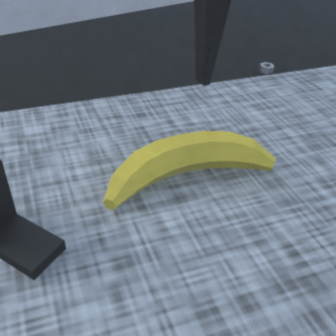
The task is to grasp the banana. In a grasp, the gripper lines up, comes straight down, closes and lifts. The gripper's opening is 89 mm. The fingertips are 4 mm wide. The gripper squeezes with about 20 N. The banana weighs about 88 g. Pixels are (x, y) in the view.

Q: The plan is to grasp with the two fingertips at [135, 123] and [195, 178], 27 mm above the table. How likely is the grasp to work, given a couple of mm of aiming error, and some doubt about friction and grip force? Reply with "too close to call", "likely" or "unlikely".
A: too close to call
